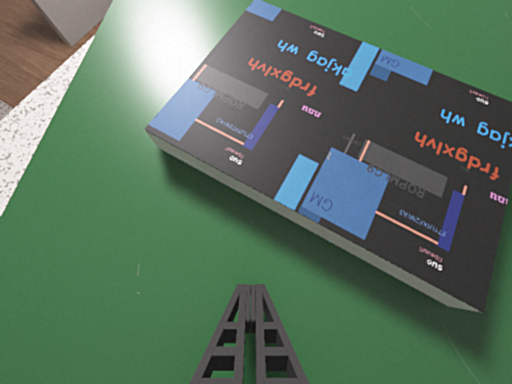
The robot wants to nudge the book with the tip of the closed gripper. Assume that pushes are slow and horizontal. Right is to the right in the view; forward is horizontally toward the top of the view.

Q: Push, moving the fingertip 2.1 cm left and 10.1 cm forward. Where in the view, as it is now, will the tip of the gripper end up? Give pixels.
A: (220, 125)

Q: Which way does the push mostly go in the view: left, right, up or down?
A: up

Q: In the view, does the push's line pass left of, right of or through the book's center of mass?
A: Left of it

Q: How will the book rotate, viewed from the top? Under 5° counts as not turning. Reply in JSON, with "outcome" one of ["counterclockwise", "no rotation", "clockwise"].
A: {"outcome": "clockwise"}

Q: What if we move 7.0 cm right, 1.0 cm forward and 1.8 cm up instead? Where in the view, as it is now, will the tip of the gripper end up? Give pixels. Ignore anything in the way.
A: (402, 270)

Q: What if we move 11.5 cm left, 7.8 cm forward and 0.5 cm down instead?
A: (72, 158)

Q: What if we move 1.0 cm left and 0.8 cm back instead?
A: (230, 307)
